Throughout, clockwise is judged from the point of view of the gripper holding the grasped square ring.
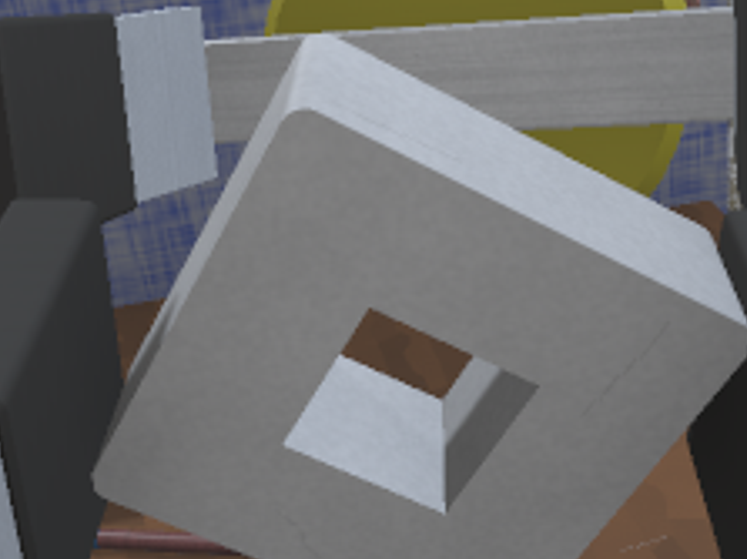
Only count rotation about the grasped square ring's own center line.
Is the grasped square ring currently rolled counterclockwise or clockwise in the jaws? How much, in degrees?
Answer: clockwise, 28°
